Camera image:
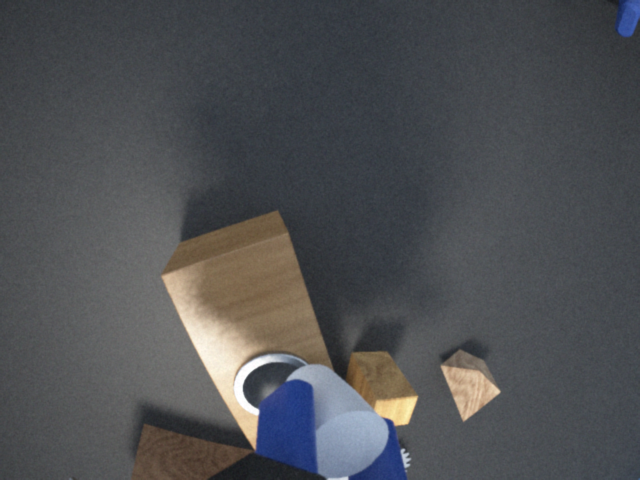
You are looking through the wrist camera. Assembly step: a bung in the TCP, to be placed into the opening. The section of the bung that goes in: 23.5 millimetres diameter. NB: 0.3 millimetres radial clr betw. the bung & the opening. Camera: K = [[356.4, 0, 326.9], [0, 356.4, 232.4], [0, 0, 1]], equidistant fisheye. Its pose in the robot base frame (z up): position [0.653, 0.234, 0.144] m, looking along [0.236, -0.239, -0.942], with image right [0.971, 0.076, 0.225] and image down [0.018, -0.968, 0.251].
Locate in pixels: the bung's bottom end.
[310, 389]
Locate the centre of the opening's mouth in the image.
[275, 388]
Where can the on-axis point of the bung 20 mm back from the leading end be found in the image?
[331, 421]
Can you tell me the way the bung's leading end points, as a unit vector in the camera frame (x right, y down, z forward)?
[-0.34, -0.12, 0.93]
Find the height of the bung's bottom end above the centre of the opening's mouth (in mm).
3.8
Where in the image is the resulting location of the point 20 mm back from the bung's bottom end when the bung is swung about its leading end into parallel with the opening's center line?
[323, 429]
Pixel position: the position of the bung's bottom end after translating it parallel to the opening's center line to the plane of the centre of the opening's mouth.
[308, 382]
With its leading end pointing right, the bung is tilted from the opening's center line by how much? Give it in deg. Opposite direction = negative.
-8
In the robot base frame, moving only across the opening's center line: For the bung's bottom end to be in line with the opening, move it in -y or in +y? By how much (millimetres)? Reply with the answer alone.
1.9 mm -y
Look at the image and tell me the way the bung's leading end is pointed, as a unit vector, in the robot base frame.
[-0.12, -0.13, -0.98]
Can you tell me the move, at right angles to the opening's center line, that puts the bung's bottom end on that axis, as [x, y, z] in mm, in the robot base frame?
[-11.8, -1.9, 0.0]
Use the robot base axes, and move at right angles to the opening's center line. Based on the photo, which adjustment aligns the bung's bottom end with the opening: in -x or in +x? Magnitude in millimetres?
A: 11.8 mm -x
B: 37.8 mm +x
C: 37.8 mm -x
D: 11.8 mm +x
A
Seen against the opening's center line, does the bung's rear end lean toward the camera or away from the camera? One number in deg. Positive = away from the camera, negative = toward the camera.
-6
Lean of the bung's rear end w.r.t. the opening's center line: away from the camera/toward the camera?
Toward
